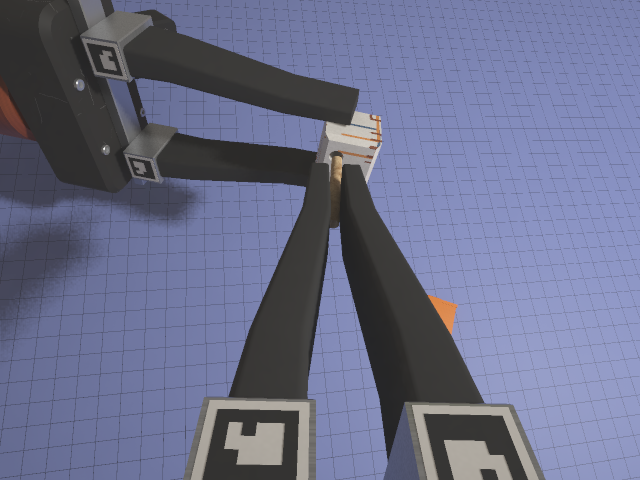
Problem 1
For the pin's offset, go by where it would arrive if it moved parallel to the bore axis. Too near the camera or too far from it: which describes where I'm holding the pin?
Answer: Too near the camera.
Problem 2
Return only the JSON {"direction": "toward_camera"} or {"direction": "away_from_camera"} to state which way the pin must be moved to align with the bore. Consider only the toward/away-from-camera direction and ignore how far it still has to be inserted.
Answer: {"direction": "away_from_camera"}
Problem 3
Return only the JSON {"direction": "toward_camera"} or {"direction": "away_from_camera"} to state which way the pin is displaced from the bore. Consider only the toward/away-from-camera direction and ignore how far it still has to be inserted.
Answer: {"direction": "toward_camera"}
